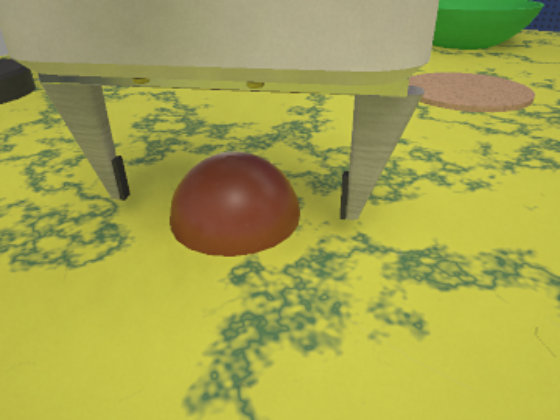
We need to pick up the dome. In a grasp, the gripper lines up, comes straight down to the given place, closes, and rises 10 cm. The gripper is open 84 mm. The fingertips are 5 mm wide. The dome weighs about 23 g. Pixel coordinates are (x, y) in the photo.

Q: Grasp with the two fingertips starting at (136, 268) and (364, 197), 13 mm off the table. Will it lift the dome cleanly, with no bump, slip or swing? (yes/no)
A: no
